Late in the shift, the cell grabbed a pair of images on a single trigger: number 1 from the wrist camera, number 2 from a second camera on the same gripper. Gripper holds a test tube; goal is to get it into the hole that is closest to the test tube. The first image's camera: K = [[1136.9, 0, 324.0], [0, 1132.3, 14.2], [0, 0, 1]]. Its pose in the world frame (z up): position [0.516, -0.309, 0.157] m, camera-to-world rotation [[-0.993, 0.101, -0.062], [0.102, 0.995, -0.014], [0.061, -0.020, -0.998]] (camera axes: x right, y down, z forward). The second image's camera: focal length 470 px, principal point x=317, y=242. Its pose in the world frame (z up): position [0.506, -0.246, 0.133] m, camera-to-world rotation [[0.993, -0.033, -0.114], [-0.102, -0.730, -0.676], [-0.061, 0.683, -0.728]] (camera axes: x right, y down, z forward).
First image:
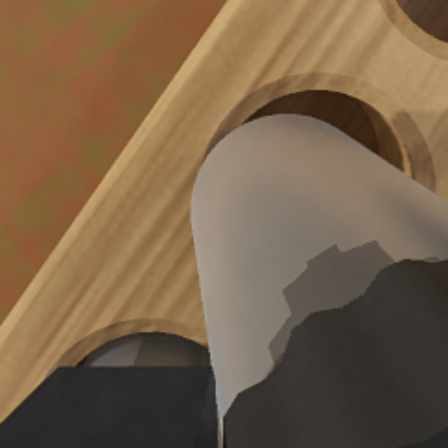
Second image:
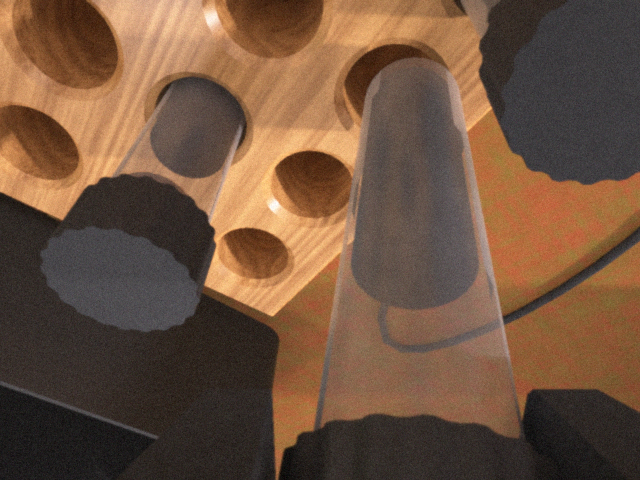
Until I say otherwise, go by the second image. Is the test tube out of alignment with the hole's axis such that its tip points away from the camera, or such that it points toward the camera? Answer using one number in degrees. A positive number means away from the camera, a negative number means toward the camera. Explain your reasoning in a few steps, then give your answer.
Tip at x=411, y=102
50 mm back along its center line: x=413, y=281
If it were straight, that would be at x=445, y=290
The difference has a component of 11.8 px toward the camera
At about 5.37 px/mm, that's 11.8 / 5.37 = 2.2 mm
Its back end leans asin(2.2 / 50) = 3° that way, so its tip points away from the camera
=> +3
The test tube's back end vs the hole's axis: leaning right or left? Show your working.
Tip at x=411, y=102
50 mm back along its center line: x=413, y=281
If it were straight, that would be at x=445, y=290
The difference has a component of 30.4 px left
At about 8.3 px/mm, that's 30.4 / 8.3 = 3.7 mm
Its back end leans asin(3.7 / 50) = 4° that way, so its tip points right
=> left
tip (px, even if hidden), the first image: x=284, y=206
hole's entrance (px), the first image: x=318, y=191
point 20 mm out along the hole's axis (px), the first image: x=331, y=222
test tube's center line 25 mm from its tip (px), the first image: x=319, y=261
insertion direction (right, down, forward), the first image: [-0.06, 0.02, 1.00]
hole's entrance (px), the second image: x=392, y=97
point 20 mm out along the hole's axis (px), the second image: x=398, y=149
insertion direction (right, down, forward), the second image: [0.06, -0.68, 0.73]
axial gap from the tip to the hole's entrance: 3.9 mm
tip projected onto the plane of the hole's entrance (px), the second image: x=410, y=93
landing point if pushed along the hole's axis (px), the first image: x=283, y=200
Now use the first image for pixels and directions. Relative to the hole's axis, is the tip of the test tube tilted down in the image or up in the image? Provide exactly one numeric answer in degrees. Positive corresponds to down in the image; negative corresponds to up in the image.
-1
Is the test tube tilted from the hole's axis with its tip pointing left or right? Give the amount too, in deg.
5° left
